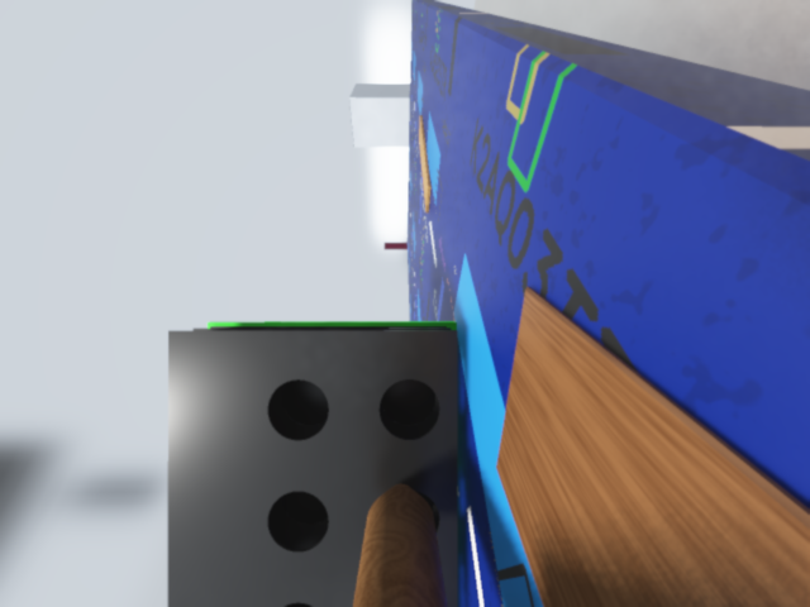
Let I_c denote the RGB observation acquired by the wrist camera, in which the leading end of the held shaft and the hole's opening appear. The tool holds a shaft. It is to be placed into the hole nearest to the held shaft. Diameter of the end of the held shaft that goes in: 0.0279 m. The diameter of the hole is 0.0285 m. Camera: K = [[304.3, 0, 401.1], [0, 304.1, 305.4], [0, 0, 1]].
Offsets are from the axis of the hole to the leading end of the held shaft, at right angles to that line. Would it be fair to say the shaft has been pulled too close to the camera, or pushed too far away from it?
pulled
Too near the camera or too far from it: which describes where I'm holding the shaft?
Too near the camera.
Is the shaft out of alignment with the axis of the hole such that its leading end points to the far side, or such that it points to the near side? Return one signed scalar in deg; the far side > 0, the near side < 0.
0
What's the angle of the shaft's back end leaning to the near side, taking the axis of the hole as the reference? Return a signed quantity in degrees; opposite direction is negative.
0
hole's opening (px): (409, 520)
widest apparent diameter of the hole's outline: 61 px
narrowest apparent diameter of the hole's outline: 60 px
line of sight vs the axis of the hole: 35°
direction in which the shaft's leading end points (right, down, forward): [0.00, 0.00, 1.00]
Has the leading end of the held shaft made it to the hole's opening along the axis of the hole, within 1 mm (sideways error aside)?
yes
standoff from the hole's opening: 0.0002 m
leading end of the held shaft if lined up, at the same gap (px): (409, 521)
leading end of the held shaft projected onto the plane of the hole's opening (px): (400, 497)
